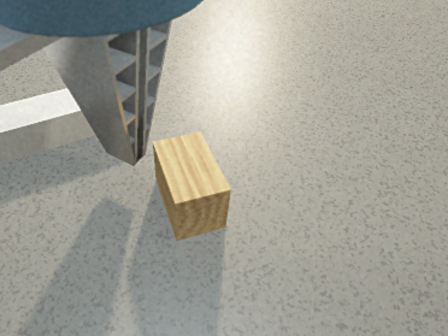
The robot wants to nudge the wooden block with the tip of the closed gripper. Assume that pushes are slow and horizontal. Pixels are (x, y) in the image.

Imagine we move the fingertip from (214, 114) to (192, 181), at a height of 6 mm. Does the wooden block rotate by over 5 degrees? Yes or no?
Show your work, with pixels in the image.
In the image, it goes mostly down.
The center of mass is at (188, 184). Projected to the push's height, it's at (188, 194).
The push's line passes through the center of mass.
Pushing down, through the center of mass, slides it with almost no turn.
Answer: No
